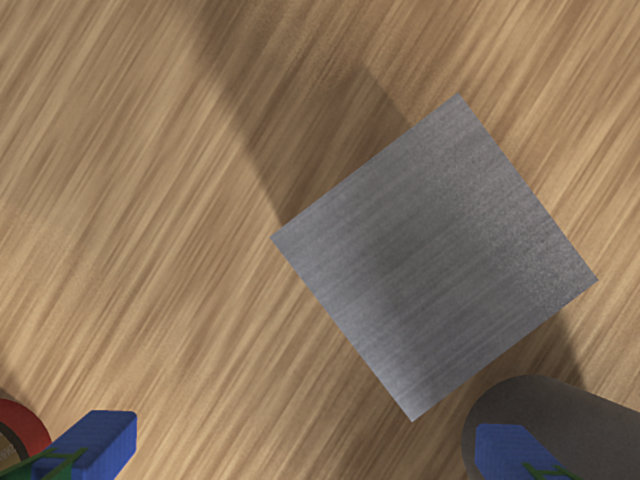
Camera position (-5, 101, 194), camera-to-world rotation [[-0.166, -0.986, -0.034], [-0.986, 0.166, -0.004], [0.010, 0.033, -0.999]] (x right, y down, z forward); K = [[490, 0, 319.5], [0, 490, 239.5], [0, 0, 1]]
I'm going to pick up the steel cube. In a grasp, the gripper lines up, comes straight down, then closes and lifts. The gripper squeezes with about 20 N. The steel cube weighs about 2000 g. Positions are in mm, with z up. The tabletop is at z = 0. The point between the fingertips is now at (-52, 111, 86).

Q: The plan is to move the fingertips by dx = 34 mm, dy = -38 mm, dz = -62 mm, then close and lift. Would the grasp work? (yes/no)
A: no
